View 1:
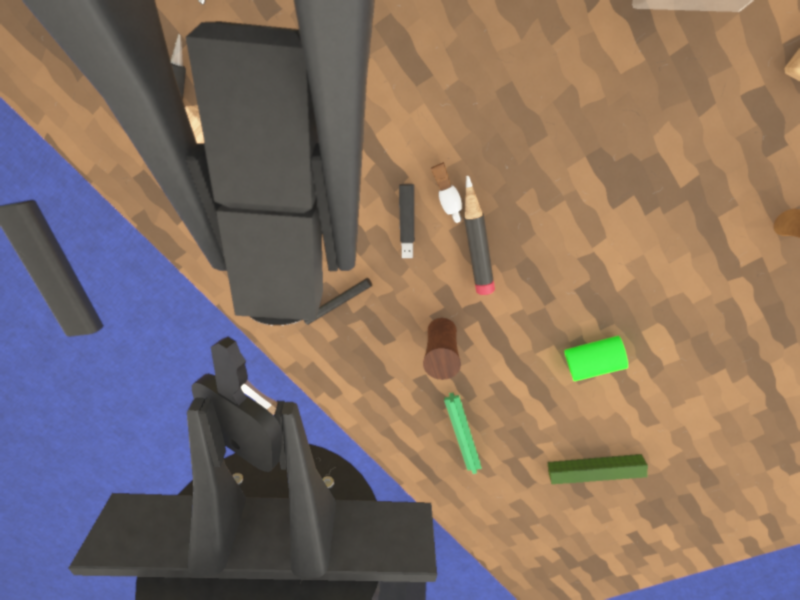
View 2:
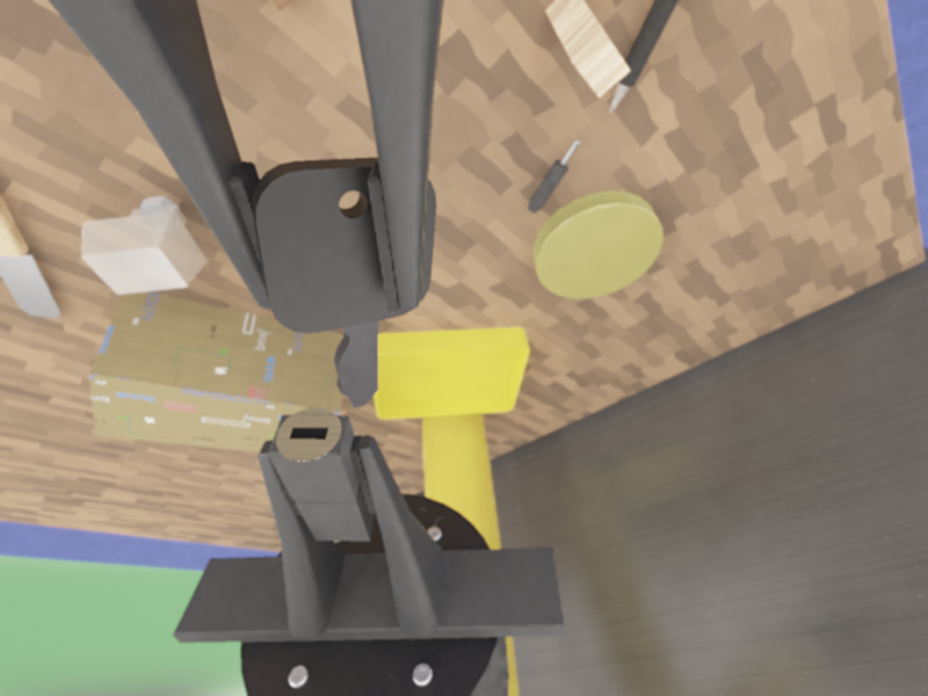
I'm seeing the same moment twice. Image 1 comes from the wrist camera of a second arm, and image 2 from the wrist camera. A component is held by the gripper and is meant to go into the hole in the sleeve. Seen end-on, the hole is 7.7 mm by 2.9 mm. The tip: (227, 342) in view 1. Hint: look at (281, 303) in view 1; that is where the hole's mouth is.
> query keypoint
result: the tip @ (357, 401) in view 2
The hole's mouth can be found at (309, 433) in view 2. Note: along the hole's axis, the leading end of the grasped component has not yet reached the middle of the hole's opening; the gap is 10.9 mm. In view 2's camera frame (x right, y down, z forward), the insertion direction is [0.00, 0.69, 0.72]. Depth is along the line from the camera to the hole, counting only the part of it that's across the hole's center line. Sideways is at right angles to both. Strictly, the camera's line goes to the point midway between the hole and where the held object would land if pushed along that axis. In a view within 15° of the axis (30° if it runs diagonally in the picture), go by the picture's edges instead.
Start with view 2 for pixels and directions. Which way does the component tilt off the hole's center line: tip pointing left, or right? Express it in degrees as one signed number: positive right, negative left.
-9

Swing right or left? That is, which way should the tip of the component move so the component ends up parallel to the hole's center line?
Right

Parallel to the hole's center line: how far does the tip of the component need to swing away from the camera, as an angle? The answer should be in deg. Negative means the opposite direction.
4

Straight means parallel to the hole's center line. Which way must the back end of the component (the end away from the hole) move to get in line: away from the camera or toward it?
Toward it

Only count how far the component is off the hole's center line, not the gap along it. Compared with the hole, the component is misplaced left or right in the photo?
Right

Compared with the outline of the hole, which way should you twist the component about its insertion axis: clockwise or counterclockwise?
Twist it clockwise.

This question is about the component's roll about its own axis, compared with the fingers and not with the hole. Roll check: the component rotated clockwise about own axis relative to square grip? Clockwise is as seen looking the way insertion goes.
No

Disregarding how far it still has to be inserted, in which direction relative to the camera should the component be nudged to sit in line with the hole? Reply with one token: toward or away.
away

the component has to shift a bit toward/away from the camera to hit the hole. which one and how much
away, 5.2 mm
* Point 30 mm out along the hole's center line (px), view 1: (291, 407)
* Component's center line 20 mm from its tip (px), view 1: (234, 396)
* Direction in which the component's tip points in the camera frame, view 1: [0.20, -0.72, -0.66]
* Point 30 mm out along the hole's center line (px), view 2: (266, 331)
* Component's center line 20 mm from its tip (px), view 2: (354, 317)
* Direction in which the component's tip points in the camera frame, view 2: [-0.11, 0.78, 0.62]
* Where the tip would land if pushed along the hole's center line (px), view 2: (366, 433)
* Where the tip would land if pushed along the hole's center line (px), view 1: (218, 299)
